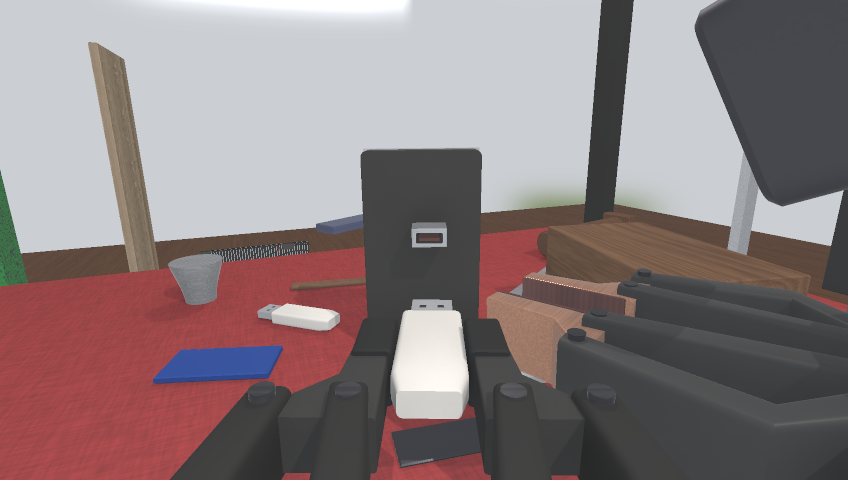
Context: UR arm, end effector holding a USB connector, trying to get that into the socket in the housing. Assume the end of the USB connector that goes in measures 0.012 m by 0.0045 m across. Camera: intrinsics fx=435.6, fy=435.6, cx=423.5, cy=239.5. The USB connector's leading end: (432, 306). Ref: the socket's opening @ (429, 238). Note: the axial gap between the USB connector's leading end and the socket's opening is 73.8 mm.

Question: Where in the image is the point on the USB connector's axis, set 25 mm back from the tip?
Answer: (431, 343)

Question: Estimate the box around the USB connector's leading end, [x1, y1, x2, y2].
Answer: [412, 299, 451, 313]

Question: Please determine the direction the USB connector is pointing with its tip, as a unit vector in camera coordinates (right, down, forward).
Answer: [0.03, -0.23, 0.97]

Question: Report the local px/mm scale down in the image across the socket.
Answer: 2.1

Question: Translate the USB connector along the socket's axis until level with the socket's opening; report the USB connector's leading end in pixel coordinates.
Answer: (429, 245)

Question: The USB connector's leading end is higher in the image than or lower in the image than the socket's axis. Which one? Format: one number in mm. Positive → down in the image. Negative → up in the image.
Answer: 3.3

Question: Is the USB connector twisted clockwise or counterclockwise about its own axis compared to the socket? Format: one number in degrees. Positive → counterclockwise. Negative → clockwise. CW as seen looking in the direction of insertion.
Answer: 0

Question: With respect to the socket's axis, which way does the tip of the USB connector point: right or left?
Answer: right

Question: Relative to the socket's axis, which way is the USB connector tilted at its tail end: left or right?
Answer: left
